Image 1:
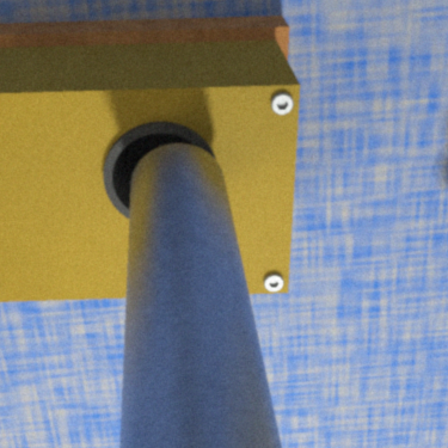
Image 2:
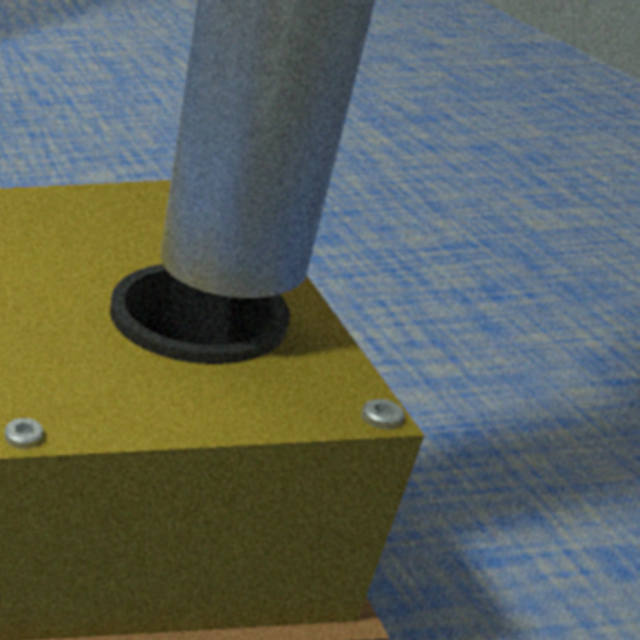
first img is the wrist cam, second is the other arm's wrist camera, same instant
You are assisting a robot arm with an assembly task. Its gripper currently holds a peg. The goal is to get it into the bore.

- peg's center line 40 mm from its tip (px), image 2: (272, 57)
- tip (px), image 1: (177, 186)
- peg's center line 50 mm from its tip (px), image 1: (185, 281)
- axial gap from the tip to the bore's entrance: 13.1 mm
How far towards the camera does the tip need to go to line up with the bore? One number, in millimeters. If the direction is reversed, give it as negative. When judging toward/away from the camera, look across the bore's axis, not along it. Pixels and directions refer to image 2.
-3.5
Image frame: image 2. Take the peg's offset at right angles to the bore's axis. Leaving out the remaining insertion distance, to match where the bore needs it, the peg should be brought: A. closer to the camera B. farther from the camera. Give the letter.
B
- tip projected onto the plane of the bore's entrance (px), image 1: (176, 167)
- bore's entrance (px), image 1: (160, 178)
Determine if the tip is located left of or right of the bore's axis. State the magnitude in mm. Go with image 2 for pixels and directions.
right, 5.0 mm
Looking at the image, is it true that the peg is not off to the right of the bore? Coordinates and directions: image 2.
No
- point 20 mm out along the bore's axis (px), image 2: (213, 217)
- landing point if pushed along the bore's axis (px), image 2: (222, 316)
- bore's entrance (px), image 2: (199, 304)
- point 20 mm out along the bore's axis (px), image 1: (161, 208)
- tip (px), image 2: (233, 260)
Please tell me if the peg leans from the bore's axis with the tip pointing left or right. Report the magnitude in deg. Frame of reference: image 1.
left, 0.5°
